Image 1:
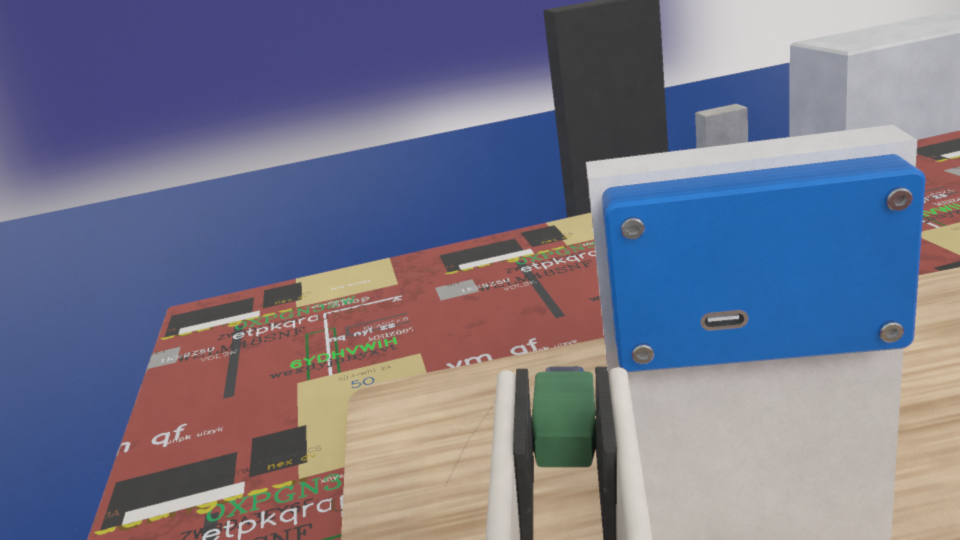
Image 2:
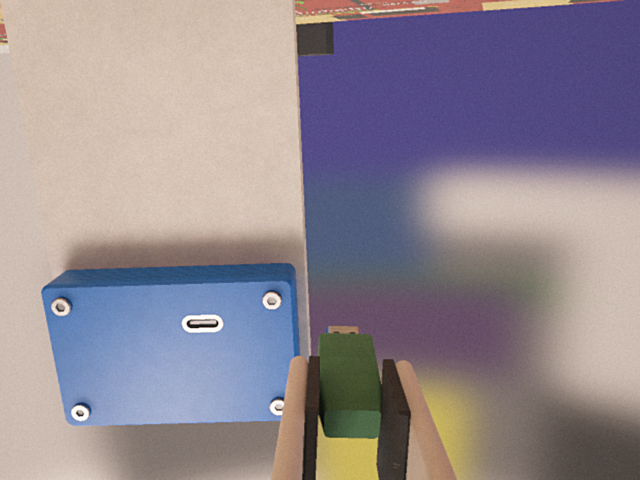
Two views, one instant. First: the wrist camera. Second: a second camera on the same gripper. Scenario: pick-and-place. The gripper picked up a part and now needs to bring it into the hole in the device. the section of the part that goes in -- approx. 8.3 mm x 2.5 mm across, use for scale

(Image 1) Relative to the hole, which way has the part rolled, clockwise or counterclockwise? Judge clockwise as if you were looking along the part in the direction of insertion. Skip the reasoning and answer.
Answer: clockwise

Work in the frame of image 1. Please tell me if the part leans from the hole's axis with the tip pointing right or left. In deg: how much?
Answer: 0.1 deg right

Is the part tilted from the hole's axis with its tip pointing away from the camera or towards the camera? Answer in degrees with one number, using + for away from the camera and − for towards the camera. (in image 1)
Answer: 5.0

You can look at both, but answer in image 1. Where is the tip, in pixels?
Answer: (564, 371)

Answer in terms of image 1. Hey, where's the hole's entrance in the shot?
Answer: (724, 320)

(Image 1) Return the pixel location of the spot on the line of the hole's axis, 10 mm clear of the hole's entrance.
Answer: (733, 342)

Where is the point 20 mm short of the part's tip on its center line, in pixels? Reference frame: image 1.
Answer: (564, 418)

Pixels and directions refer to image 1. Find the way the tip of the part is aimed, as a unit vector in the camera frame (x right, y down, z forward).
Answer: [0.11, -0.32, 0.94]

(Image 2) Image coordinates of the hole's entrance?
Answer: (202, 323)

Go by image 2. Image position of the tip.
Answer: (343, 330)

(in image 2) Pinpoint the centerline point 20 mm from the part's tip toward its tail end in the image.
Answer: (348, 383)

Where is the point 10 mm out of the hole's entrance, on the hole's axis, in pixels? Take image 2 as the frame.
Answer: (193, 342)

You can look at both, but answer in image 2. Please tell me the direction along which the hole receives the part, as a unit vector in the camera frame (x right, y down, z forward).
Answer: [0.01, -0.28, 0.96]

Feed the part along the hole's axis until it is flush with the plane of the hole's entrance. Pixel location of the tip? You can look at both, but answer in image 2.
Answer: (341, 310)

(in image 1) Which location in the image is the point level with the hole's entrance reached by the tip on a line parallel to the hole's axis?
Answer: (563, 345)

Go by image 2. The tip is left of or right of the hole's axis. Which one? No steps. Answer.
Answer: right

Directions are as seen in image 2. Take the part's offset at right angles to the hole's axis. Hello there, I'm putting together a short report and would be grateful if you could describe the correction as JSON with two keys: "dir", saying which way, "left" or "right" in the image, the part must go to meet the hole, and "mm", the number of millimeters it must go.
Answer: {"dir": "left", "mm": 34}
